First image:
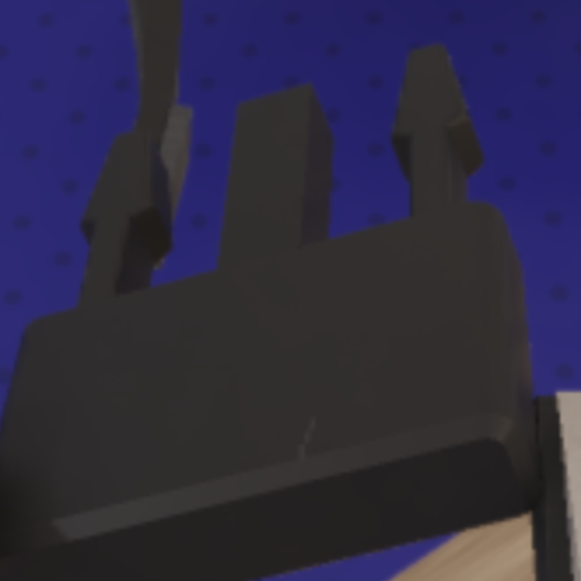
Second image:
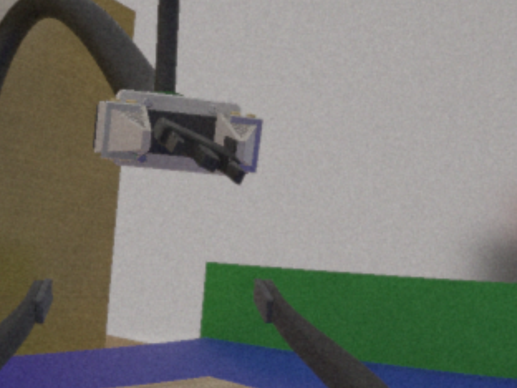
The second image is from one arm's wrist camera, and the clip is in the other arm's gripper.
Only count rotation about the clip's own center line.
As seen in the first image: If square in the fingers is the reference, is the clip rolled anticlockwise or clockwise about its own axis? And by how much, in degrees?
Anticlockwise, 19°
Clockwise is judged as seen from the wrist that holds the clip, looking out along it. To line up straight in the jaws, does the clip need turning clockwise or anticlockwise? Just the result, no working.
Clockwise
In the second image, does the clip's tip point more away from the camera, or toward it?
Toward
